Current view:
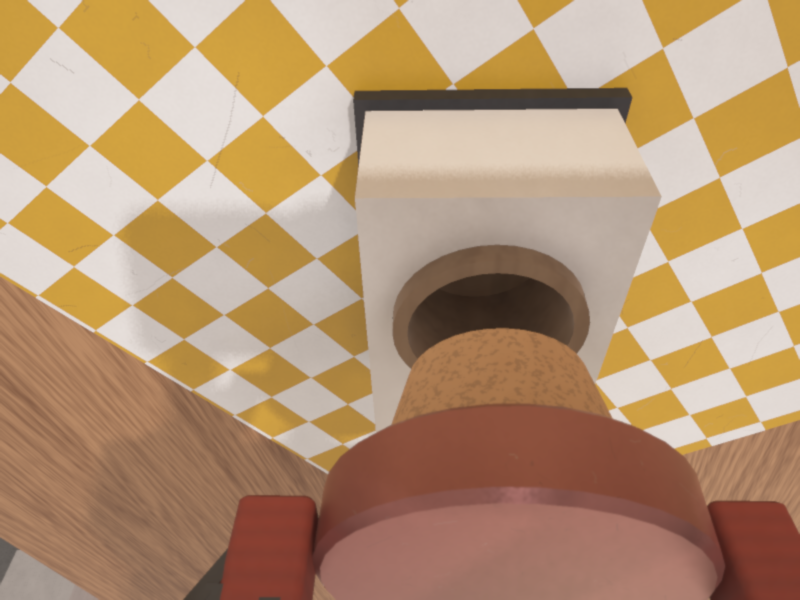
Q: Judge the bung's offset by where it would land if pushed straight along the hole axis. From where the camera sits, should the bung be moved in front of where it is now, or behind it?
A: behind

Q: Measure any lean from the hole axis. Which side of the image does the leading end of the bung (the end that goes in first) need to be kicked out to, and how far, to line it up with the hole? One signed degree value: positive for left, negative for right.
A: 2°
